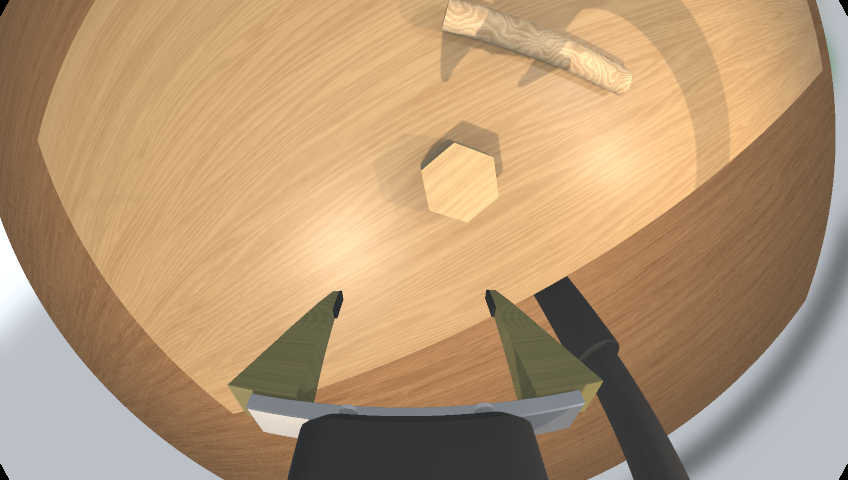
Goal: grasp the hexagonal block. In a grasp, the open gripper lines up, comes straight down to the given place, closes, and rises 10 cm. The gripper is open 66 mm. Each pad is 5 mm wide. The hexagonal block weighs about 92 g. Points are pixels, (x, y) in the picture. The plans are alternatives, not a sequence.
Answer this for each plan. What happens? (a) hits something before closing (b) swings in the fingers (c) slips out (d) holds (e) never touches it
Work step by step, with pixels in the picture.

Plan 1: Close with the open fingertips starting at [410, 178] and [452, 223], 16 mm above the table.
Way in: clear.
The fingers overlap it by 21 mm from their tips.
They meet a corner or a slope.
That's too steep for friction to hold.
Answer: c

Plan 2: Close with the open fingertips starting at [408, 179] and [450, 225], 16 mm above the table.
Way in: clear.
The fingers overlap it by 21 mm from their tips.
They meet a corner or a slope.
That's too steep for friction to hold.
Answer: c
